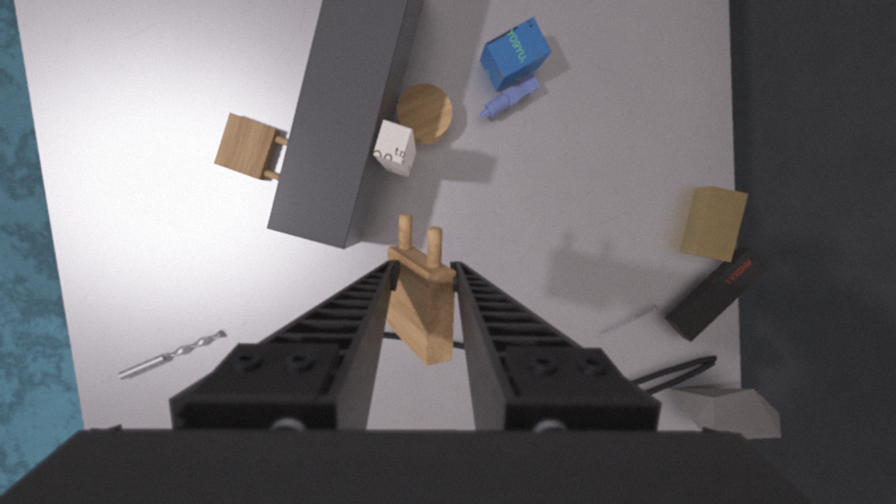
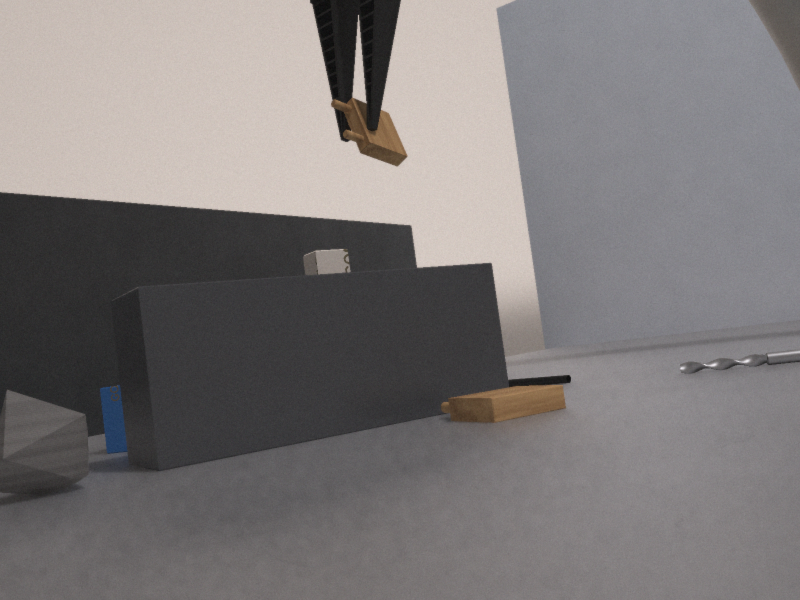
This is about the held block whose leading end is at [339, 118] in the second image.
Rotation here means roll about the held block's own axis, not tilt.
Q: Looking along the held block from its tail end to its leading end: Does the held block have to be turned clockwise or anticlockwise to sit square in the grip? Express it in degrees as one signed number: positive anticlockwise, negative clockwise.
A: 25
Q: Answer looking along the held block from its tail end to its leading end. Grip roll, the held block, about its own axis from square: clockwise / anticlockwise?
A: clockwise
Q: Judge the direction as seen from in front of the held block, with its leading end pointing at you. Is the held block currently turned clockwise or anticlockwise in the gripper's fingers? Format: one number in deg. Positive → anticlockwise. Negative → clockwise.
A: 25
